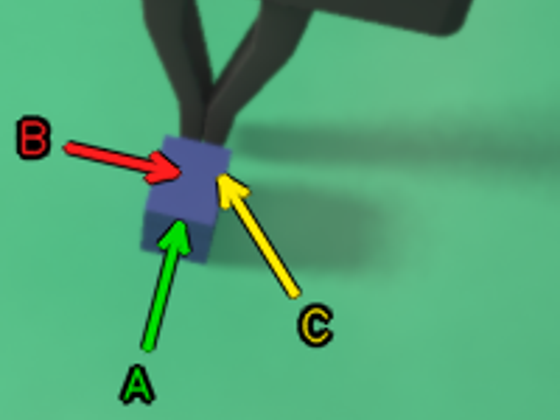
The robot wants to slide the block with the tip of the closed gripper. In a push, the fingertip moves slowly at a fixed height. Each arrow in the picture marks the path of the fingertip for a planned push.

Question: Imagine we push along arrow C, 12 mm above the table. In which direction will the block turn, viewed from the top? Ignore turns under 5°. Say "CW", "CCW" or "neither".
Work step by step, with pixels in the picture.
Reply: The push goes from (294, 293) to (223, 179).
In the picture, it goes mostly up.
The center of mass is at (185, 200).
The push's line passes right of the center of mass.
Pushing up, right of the center of mass, turns it counterclockwise.
Answer: CCW
